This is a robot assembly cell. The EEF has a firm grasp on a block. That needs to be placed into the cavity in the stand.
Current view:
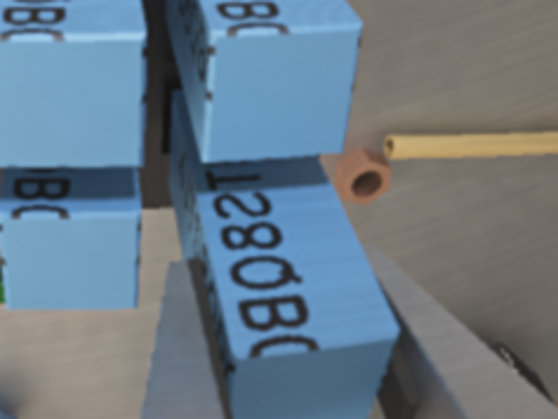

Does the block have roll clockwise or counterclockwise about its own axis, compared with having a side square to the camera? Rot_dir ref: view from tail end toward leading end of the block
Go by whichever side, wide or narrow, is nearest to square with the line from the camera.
clockwise
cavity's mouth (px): (216, 108)
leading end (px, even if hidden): (224, 132)
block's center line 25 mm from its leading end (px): (251, 218)
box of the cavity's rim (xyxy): [161, 58, 272, 154]
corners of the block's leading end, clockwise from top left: (175, 91), (278, 85), (268, 169), (171, 175)
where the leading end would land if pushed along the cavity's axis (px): (216, 106)
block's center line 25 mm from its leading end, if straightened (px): (250, 218)
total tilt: 0.2°
